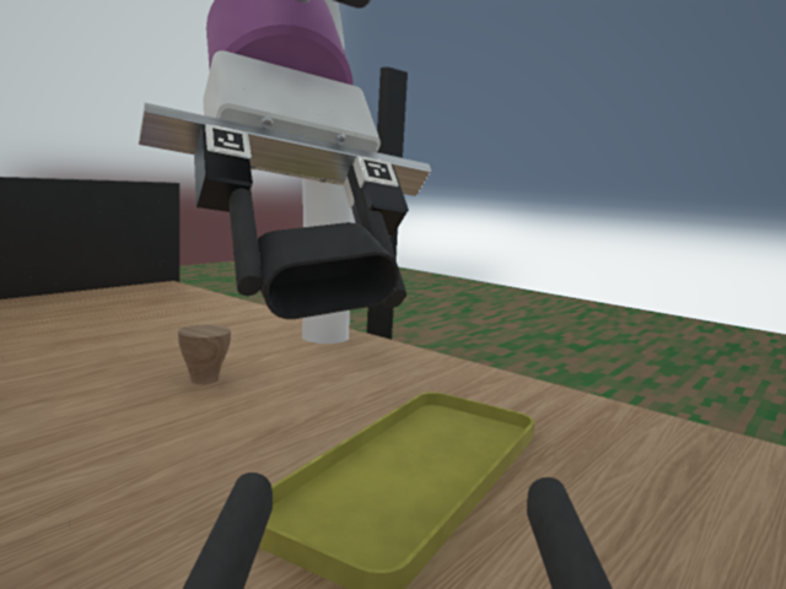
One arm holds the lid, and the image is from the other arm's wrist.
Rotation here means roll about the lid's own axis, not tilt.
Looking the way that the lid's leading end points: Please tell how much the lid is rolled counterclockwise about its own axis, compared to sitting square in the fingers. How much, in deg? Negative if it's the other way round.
-15
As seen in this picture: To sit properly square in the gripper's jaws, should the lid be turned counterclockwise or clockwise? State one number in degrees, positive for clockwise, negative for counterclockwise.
15
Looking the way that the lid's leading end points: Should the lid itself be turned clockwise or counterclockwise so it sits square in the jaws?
Counterclockwise
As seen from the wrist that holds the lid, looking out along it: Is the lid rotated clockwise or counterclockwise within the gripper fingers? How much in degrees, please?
15° clockwise
